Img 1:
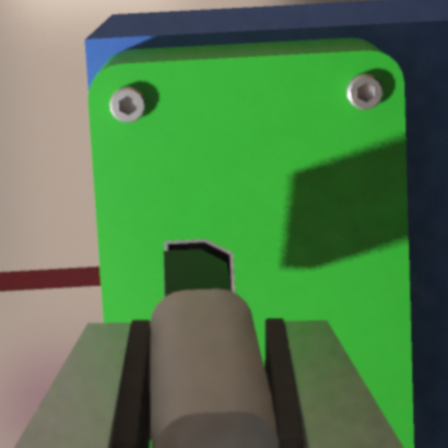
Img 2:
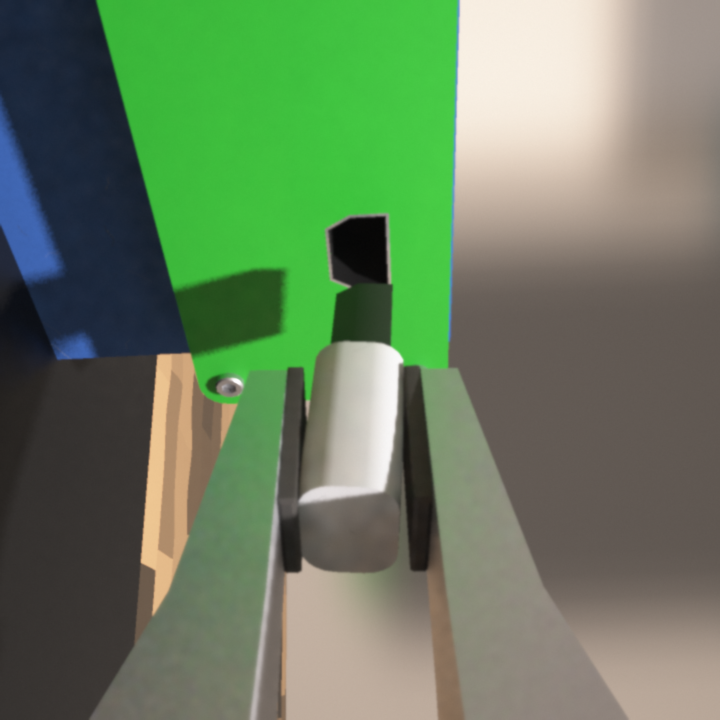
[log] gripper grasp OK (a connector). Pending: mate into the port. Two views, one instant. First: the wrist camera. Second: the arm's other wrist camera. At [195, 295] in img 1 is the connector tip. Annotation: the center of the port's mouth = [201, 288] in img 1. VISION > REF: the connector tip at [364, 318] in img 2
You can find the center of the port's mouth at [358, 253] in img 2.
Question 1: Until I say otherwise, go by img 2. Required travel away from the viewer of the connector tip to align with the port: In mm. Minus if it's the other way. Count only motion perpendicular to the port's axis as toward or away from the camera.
-3
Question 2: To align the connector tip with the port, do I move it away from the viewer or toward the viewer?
toward
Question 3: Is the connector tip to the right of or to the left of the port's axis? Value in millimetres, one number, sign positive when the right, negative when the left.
+1
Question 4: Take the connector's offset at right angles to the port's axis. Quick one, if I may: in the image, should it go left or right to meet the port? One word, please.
left
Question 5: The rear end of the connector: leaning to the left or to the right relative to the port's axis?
left
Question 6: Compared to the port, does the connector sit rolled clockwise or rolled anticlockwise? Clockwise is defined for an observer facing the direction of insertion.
clockwise
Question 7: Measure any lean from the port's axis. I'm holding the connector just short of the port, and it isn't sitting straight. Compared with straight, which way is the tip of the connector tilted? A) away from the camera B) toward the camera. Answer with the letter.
A
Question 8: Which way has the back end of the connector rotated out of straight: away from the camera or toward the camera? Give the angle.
Toward the camera, 4°
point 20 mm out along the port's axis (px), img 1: [200, 351]
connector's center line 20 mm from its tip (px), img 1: [204, 379]
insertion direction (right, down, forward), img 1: [-0.02, -0.13, 0.99]
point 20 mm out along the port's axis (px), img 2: [360, 345]
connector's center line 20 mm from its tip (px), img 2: [357, 415]
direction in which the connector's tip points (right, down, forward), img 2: [0.05, -0.65, 0.75]
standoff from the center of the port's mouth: 11 mm
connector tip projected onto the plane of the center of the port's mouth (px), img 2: [363, 270]
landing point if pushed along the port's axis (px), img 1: [196, 265]
